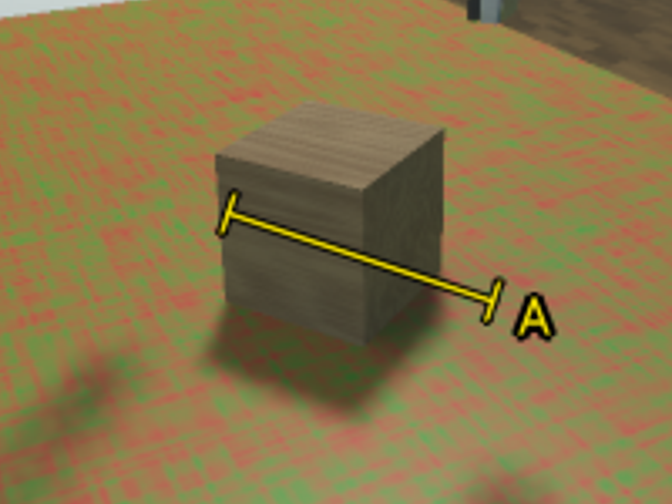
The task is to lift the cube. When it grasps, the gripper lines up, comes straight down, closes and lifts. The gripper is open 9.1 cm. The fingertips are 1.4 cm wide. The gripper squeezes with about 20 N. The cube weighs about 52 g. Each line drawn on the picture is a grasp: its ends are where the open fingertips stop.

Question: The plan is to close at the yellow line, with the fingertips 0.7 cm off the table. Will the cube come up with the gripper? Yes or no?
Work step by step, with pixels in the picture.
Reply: Open fingertips: [228, 213] and [492, 301]
Way in: clear.
The fingers overlap it by 3.7 cm from their tips.
Width at the pads: 4.4 cm
Once gripped, the pads press on it head-on.
Weight: about 52 g
Center of mass: [334, 214], 0.7 cm horizontally from the middle of where it's gripped
The pads can hold that.
Answer: Yes
